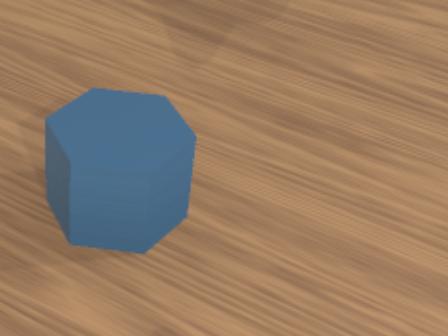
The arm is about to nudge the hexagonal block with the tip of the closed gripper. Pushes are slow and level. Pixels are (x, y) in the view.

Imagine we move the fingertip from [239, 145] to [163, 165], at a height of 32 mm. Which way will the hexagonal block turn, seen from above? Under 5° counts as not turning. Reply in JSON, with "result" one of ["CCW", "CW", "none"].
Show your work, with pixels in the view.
In the view, it goes mostly left.
The center of mass is at [118, 169]. Projected to the push's height, it's at [119, 148].
The push's line passes below the center of mass.
Pushing left, below the center of mass, turns it clockwise.
Answer: {"result": "CW"}
